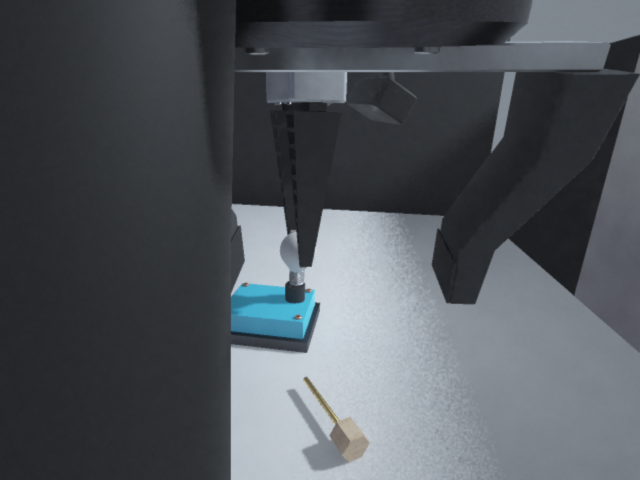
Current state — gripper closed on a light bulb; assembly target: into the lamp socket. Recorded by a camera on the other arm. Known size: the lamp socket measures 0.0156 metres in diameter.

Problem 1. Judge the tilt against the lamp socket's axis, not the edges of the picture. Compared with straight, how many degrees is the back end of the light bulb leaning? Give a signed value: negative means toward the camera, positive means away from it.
-9°

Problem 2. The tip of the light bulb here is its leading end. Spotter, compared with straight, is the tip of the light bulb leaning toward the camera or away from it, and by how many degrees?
Away from the camera, 9°

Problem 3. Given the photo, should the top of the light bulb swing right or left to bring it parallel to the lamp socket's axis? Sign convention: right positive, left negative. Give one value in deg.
-2

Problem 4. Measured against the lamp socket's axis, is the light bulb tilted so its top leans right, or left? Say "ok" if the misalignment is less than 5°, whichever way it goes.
ok

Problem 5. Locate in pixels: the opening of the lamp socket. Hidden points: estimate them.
(295, 284)

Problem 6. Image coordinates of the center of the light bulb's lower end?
(296, 281)

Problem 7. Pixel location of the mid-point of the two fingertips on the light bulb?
(300, 258)

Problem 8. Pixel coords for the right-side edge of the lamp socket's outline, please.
(303, 284)

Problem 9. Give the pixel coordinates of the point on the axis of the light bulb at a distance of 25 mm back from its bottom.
(297, 257)

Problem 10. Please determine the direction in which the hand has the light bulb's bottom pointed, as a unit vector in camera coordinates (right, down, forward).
[-0.08, 0.88, 0.47]

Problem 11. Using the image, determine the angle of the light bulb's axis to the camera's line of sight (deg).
56°

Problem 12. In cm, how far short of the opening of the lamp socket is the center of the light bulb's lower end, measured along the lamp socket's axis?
0.24 cm

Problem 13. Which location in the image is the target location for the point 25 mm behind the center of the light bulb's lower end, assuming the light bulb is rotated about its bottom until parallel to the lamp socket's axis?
(296, 255)

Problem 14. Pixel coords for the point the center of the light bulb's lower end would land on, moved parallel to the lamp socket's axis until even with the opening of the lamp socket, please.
(296, 283)

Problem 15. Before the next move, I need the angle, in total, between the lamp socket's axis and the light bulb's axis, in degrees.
10°

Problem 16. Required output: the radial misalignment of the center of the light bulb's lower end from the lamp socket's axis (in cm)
0.11 cm
